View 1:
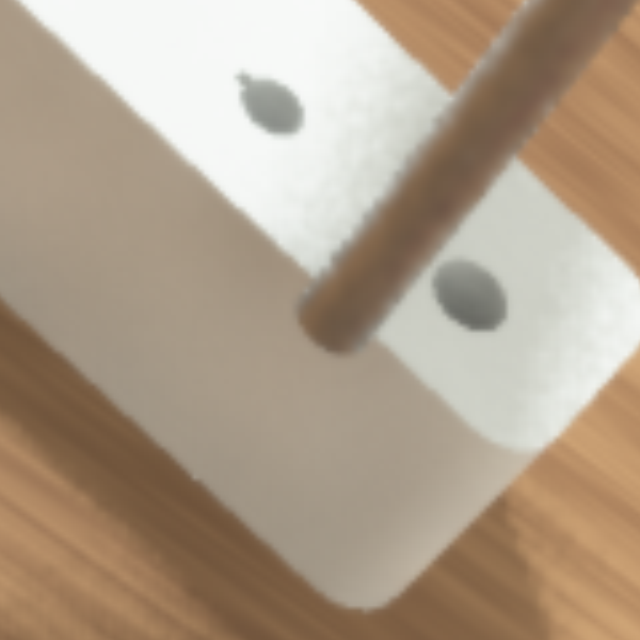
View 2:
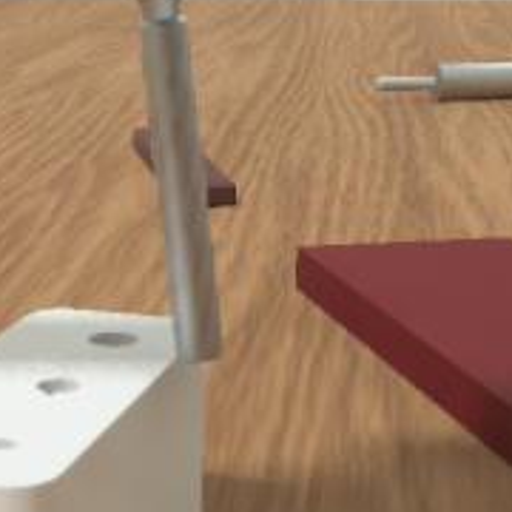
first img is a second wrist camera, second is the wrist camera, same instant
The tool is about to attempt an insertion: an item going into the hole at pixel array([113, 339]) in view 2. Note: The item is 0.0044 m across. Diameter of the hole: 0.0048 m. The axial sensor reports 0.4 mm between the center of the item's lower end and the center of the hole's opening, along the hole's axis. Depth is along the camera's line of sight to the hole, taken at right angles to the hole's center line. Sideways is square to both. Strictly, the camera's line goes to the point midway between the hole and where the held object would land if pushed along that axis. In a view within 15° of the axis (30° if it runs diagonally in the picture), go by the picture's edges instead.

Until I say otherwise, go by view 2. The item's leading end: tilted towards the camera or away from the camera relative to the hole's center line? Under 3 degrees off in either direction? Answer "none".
none
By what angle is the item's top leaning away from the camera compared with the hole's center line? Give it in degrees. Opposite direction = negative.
0
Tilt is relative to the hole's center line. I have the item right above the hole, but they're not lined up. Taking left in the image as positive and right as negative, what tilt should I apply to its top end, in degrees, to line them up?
-7°
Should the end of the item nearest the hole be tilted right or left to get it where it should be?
left
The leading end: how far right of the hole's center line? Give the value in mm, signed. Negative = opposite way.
8.1
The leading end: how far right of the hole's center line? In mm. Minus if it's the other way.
8.1
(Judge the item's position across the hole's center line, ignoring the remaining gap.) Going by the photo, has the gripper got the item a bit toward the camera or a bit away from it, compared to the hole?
A bit toward the camera, 6.8 mm.
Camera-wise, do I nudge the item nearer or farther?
farther
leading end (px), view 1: (328, 327)
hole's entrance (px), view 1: (470, 295)
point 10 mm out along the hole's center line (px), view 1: (557, 199)
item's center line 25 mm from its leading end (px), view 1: (565, 21)
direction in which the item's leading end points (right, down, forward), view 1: [-0.57, 0.52, 0.63]
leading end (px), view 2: (200, 357)
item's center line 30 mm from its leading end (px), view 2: (162, 24)
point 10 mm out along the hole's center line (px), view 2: (113, 236)
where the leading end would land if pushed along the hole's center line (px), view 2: (200, 360)
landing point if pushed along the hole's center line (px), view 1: (325, 331)
